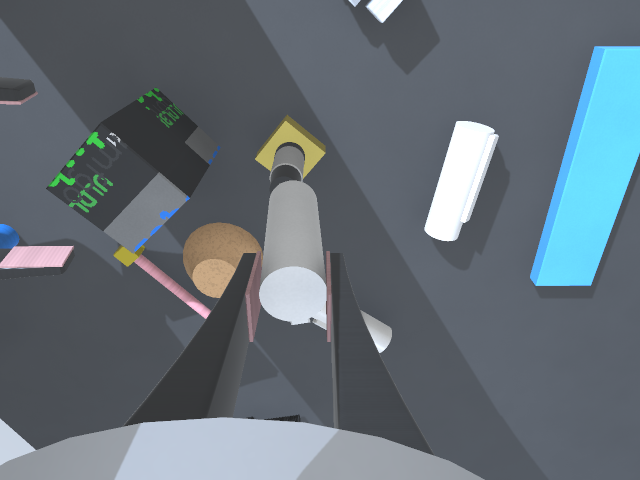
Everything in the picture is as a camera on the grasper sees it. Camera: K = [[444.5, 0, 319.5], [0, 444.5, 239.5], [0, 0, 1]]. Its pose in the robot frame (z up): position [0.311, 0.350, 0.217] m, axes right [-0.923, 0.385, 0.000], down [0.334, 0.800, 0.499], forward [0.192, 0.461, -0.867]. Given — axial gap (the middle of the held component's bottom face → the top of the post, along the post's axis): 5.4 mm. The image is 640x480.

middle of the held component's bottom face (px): (293, 202)
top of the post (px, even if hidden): (282, 198)
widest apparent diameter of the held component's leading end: 48 px
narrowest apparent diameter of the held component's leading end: 43 px
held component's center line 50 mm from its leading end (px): (293, 278)
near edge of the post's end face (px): (283, 193)
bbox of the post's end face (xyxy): [277, 193, 287, 202]
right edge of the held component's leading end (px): (316, 205)
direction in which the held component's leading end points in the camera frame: [-0.05, -0.50, 0.87]
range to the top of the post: 17.4 cm
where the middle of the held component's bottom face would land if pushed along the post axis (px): (294, 196)
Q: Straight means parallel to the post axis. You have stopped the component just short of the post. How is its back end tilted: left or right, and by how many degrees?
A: Right, 3°
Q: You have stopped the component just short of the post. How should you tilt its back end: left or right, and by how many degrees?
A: Left, 3°
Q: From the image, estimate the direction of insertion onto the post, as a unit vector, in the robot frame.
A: [0.00, 0.00, -1.00]
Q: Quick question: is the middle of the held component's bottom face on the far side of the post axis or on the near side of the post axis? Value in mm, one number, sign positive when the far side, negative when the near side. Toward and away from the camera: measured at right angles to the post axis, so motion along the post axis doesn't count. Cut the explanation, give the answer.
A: -1.4
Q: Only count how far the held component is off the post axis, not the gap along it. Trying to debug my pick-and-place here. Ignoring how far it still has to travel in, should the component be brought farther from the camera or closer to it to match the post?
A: Farther
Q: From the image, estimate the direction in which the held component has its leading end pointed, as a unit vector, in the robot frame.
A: [0.05, -0.02, -1.00]
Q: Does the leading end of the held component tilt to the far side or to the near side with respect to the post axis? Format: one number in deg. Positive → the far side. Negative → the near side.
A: +1
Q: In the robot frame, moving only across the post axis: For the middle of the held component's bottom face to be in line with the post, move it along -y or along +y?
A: -y
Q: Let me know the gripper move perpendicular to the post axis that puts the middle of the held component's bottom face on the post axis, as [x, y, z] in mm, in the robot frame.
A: [4.3, -1.0, 0.0]
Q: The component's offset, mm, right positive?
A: 4.2 mm
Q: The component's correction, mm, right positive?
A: -4.2 mm
